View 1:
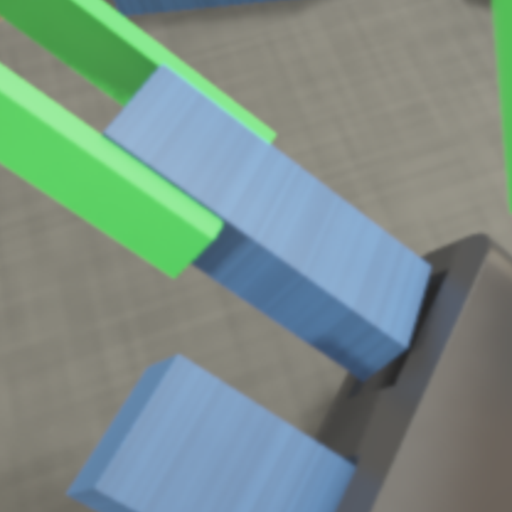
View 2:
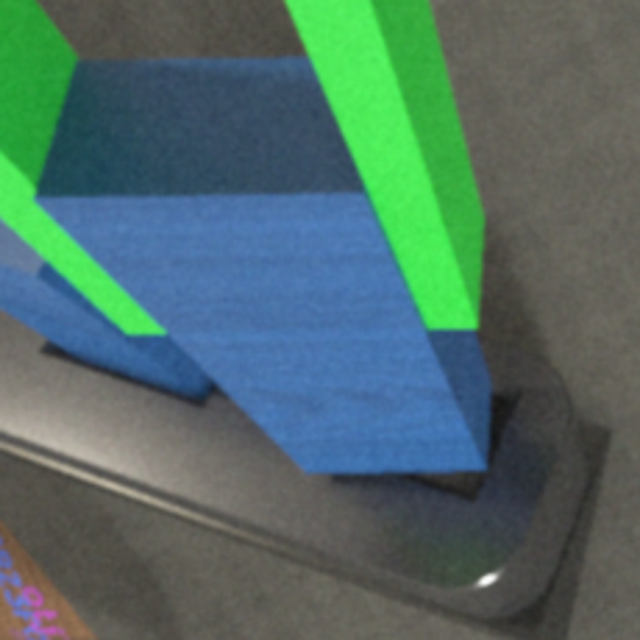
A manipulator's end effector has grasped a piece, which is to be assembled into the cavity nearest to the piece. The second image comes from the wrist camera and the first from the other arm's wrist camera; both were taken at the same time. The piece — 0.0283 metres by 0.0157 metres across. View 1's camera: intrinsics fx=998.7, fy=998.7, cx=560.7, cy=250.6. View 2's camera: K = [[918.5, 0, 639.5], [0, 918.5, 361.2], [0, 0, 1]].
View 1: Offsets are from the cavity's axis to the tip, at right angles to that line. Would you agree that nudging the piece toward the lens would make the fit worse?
Yes
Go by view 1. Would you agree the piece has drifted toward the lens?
Yes
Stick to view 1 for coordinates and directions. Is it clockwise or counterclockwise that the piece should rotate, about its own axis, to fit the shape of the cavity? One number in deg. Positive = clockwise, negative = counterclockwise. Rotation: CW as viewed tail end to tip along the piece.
21
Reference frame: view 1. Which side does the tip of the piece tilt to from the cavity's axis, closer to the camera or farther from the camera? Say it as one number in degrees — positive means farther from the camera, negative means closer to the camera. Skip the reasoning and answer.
-4
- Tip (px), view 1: [398, 322]
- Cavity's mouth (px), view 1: [398, 332]
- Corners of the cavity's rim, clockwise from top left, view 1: [403, 290], [443, 274], [393, 380], [353, 391]
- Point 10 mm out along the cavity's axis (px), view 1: [366, 308]
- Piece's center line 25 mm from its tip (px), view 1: [311, 259]
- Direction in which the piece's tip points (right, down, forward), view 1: [0.71, 0.59, 0.38]
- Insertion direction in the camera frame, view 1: [0.68, 0.59, 0.44]
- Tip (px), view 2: [401, 426]
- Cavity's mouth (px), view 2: [408, 415]
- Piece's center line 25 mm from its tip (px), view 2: [360, 359]
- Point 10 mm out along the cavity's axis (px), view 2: [391, 394]
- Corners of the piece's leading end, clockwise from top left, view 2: [320, 383], [491, 380], [486, 470], [307, 474]
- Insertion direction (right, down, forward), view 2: [0.04, 0.38, 0.93]
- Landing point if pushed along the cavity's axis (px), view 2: [405, 430]
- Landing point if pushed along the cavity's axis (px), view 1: [406, 328]
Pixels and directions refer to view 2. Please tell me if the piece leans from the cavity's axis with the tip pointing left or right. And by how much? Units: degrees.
2° left
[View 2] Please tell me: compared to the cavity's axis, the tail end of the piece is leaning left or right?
Right
